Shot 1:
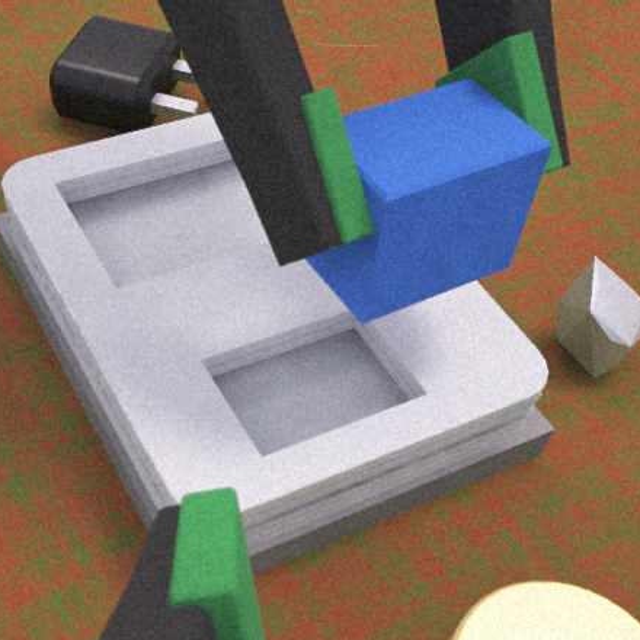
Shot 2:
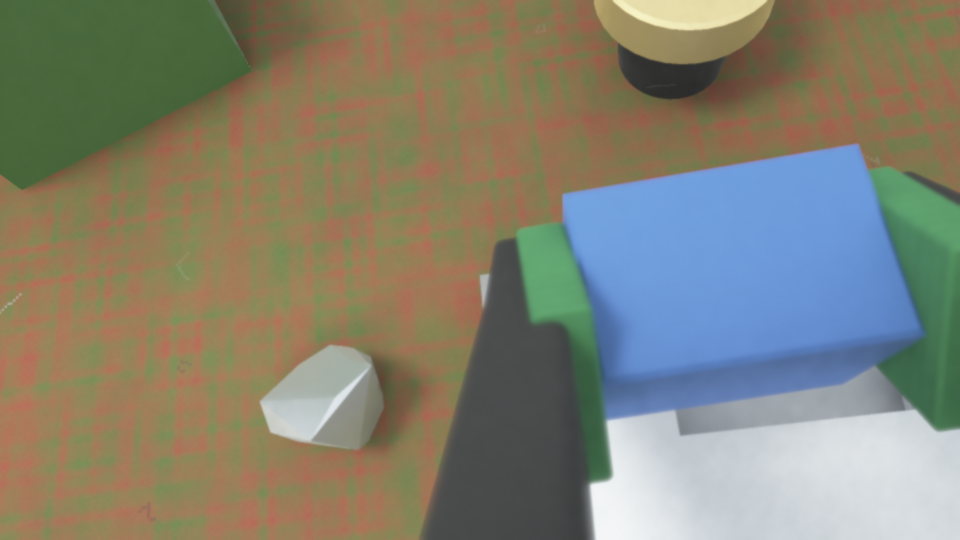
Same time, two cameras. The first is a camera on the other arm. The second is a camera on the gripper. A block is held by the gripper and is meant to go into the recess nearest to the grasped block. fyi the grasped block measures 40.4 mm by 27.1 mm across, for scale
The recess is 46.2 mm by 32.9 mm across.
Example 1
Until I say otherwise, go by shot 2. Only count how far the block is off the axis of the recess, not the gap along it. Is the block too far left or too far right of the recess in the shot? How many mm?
Left, 21 mm
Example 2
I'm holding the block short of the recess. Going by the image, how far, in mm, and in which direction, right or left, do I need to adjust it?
21 mm, right
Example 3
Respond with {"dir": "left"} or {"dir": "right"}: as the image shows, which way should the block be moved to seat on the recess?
{"dir": "right"}
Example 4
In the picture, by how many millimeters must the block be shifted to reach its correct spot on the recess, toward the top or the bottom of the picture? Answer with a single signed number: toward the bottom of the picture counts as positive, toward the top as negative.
-5 mm
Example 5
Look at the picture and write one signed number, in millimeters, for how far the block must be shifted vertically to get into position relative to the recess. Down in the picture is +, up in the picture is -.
-5 mm
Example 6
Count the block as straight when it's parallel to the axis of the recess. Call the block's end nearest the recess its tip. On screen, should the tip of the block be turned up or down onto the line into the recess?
down
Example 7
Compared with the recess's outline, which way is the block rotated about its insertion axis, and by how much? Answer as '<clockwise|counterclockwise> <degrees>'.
counterclockwise 2
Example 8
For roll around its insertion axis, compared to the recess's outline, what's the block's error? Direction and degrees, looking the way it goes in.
Counterclockwise 2°
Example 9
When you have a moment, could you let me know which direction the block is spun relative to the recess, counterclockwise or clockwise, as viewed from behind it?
Counterclockwise
